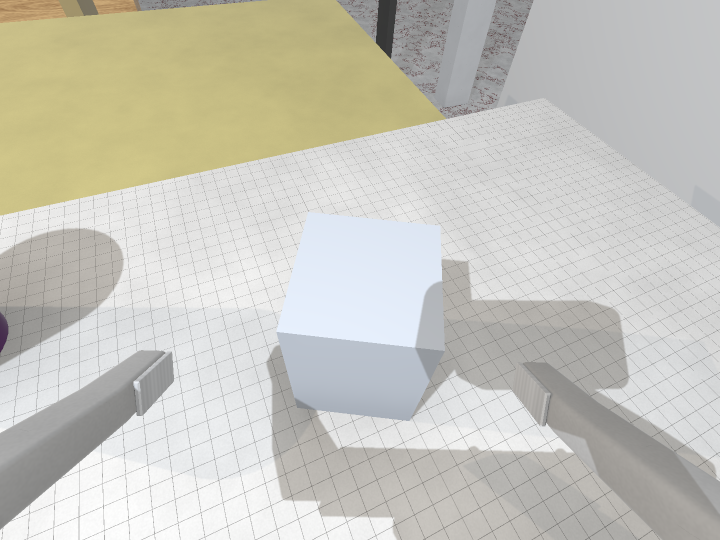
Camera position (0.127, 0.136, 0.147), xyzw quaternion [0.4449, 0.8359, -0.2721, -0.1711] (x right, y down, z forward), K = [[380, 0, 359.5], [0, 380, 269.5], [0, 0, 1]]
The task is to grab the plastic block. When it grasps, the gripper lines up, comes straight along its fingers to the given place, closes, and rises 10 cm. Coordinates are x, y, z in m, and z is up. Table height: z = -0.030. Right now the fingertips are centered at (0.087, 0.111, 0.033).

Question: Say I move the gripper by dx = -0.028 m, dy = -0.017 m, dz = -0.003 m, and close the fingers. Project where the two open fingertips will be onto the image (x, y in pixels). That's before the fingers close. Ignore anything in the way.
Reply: (204, 284) and (491, 294)

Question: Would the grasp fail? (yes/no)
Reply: no

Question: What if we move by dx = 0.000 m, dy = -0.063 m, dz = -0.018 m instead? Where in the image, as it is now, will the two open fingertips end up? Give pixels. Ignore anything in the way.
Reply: (80, 300) and (348, 309)

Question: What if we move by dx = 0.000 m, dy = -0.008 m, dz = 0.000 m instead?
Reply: (155, 352) and (489, 362)

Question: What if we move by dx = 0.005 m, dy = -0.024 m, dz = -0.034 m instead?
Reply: (150, 379) and (421, 386)

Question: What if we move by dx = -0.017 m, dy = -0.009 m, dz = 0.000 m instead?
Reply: (194, 313) and (504, 323)
